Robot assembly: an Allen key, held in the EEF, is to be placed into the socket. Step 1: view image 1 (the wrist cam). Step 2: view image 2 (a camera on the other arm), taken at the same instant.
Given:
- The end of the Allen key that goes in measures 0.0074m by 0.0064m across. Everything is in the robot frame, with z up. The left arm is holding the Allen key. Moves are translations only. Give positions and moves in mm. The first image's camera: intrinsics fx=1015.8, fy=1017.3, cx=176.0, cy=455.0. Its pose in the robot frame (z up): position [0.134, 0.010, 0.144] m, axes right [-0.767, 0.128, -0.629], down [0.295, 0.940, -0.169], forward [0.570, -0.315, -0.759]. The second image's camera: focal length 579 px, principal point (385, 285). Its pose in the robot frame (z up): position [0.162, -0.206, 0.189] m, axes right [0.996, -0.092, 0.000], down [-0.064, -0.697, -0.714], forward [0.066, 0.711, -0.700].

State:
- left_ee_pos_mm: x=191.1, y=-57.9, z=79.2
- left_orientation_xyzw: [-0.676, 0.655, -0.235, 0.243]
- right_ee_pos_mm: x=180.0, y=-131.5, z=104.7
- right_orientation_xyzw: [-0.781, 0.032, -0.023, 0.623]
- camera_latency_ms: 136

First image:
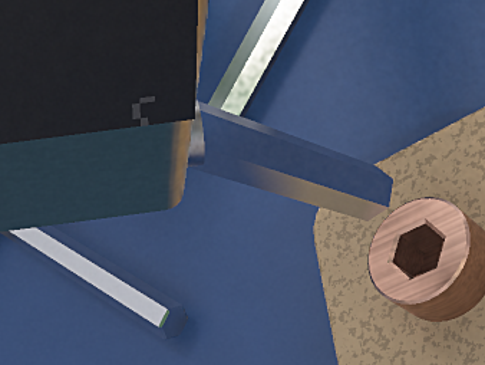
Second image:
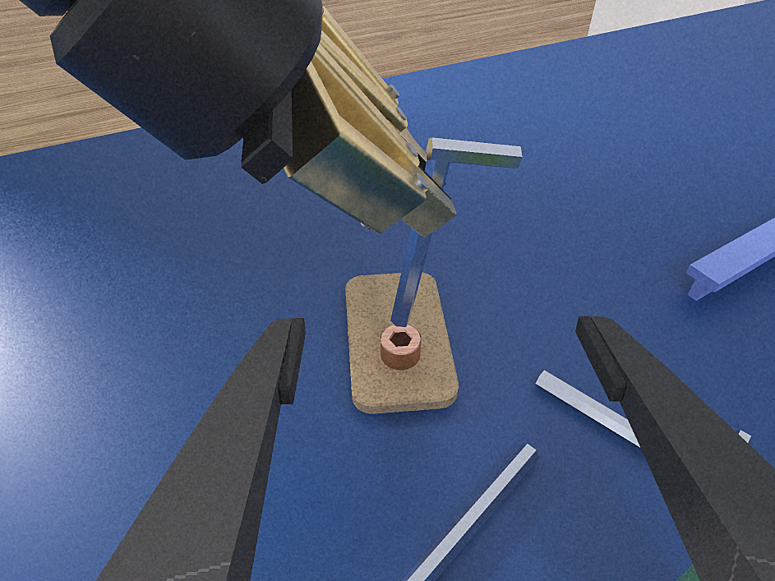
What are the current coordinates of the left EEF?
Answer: x=191.1, y=-57.9, z=79.2
